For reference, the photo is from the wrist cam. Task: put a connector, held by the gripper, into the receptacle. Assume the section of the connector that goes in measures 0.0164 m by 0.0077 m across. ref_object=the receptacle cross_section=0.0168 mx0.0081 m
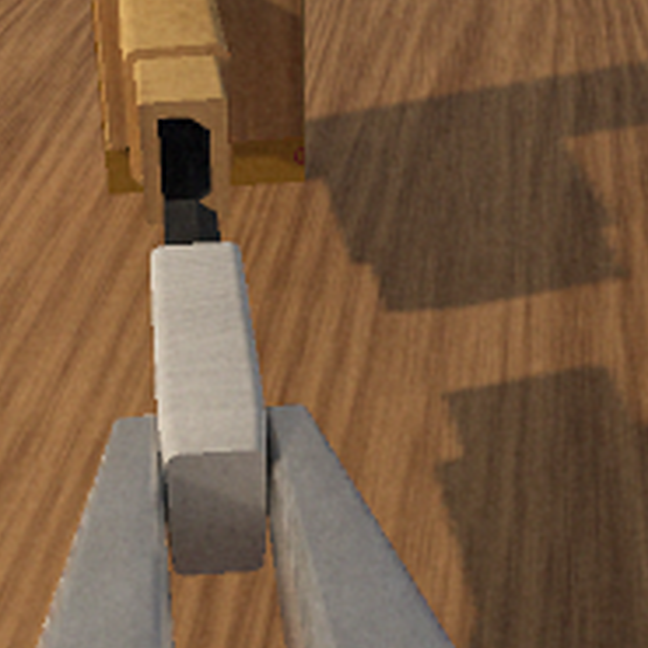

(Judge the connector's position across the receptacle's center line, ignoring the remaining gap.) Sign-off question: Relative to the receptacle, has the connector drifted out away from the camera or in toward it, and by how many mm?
Out away from the camera, 1.0 mm
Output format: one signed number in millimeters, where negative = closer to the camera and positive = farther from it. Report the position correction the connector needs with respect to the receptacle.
-1.0
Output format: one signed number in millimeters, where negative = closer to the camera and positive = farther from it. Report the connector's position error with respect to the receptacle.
1.0
